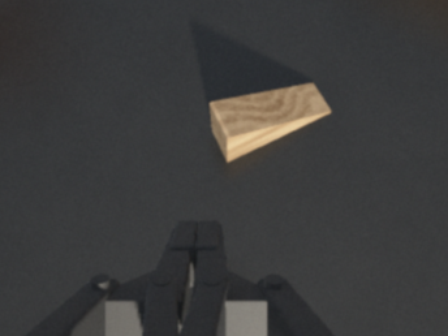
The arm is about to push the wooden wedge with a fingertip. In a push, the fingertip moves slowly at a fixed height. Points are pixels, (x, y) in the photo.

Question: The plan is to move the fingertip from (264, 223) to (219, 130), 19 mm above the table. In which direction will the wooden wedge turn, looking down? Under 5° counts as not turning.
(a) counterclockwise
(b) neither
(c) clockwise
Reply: c
